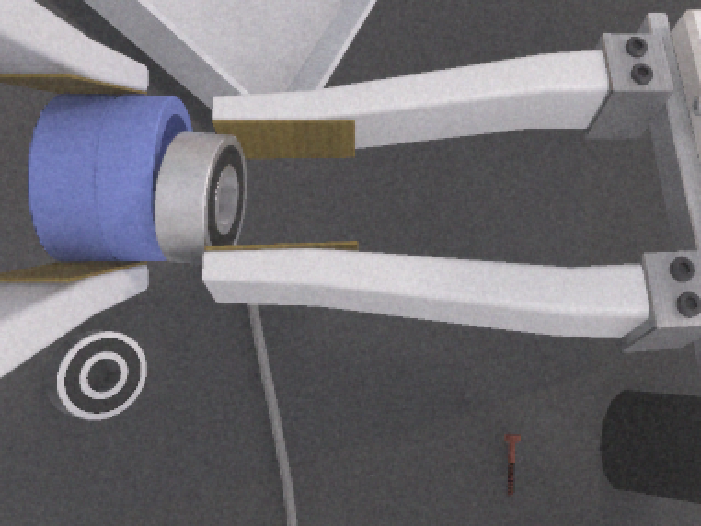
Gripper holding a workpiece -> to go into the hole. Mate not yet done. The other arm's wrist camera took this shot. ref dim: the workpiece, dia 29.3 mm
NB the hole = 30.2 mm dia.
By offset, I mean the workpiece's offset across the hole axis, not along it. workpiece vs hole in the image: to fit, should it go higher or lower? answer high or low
high
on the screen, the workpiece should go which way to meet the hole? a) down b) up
b
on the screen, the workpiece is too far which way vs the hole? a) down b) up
a
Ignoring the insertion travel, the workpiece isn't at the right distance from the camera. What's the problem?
It's too close to the camera.
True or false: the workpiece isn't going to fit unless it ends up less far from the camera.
False
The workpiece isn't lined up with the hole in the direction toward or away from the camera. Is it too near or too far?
Too near
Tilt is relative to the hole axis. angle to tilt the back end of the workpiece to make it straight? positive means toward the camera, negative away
-7°
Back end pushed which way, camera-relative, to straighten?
Away from the camera.
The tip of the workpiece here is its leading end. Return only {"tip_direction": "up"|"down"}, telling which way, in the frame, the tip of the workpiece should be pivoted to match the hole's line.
{"tip_direction": "down"}
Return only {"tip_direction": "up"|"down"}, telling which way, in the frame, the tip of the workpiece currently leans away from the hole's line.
{"tip_direction": "up"}
